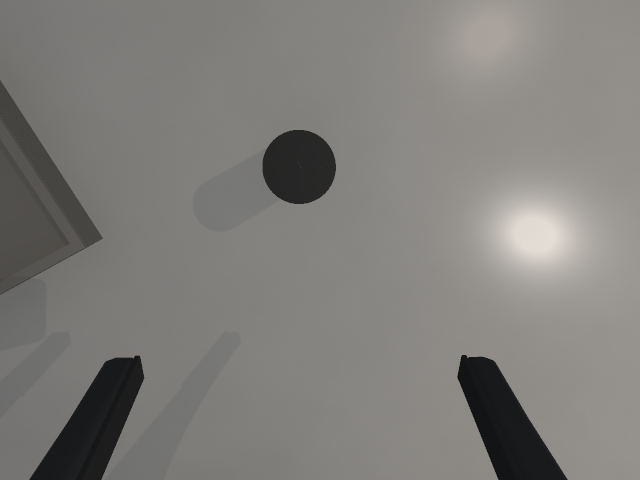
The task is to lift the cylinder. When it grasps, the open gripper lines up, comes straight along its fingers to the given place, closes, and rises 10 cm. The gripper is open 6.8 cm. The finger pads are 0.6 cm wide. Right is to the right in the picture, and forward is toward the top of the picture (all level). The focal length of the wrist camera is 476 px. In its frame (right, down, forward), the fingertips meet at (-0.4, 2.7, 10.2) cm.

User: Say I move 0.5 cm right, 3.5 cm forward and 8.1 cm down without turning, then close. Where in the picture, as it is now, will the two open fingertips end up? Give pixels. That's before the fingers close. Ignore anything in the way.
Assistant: (222, 174) and (407, 176)

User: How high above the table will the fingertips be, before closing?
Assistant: 6.6 cm

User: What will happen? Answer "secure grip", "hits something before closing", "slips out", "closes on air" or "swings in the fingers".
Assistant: secure grip

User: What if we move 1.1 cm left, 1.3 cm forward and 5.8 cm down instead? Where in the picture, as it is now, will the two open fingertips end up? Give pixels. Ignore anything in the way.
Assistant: (164, 247) and (373, 248)

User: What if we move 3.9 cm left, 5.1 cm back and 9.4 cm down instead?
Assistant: (132, 375) and (292, 375)

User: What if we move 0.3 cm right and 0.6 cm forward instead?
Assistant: (152, 338) and (472, 338)

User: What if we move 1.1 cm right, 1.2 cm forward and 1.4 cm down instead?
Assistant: (204, 291) and (488, 292)

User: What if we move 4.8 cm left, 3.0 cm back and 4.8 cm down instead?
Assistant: (46, 385) and (259, 385)

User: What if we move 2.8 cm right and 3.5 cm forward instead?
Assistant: (269, 199) and (603, 203)
